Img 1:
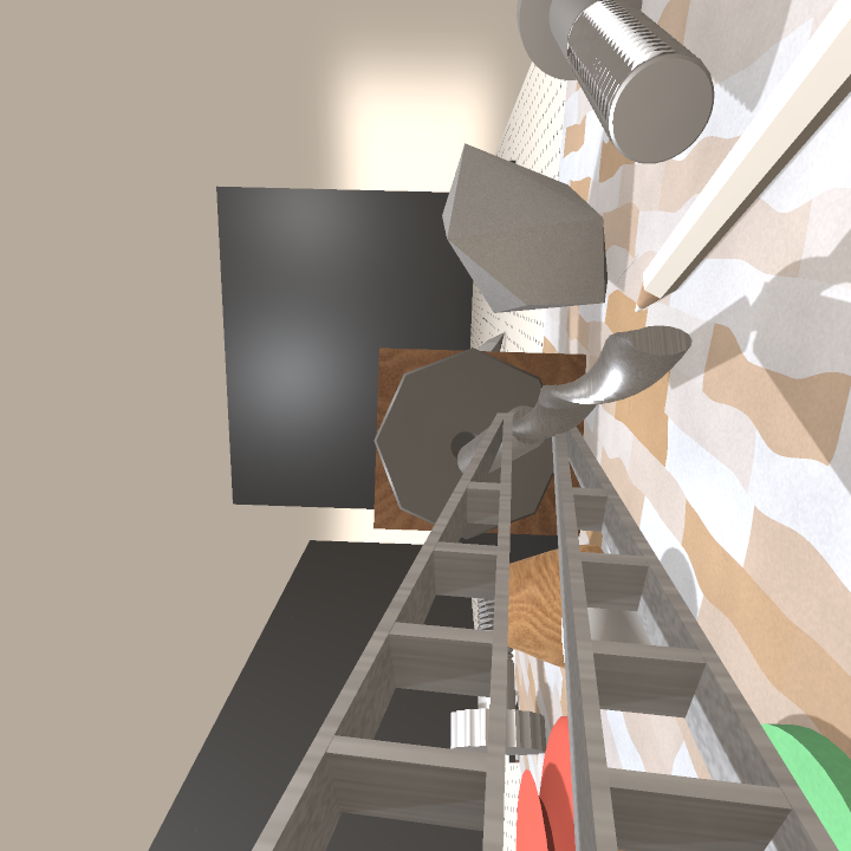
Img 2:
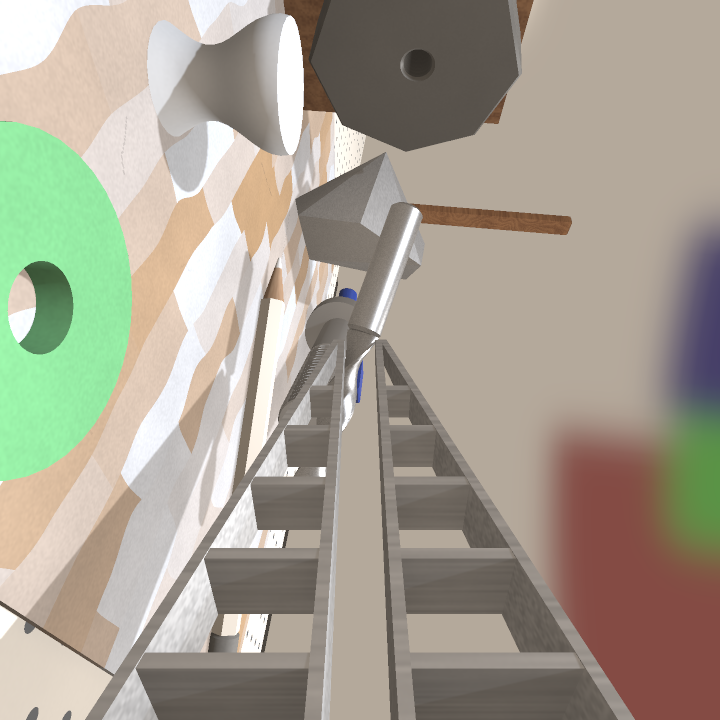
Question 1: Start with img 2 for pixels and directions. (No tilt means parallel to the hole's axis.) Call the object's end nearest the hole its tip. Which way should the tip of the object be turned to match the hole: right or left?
Left
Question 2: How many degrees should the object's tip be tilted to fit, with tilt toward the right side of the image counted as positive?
-13.6°
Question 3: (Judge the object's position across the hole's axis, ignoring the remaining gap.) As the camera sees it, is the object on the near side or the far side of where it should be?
the near side
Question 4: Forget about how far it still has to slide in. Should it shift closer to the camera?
No
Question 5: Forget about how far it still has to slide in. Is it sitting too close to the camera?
Yes
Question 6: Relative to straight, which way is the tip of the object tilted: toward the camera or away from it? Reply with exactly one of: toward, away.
toward
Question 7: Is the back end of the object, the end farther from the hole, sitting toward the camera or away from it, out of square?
Away from it
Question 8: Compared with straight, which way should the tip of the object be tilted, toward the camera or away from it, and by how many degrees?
Away from the camera, 15.8°
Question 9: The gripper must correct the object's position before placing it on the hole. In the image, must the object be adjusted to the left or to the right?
To the left
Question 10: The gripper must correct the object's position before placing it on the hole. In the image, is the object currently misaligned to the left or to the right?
To the right
